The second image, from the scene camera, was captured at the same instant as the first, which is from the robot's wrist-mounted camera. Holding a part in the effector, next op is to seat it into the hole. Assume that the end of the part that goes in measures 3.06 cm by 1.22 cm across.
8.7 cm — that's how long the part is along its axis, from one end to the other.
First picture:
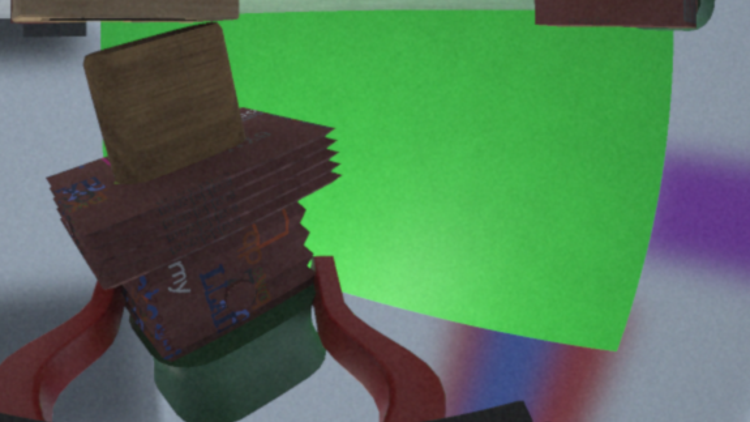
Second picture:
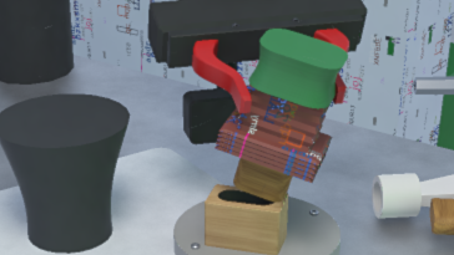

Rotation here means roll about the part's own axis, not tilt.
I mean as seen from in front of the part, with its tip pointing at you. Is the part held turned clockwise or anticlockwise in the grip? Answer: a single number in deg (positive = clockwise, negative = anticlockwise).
-32
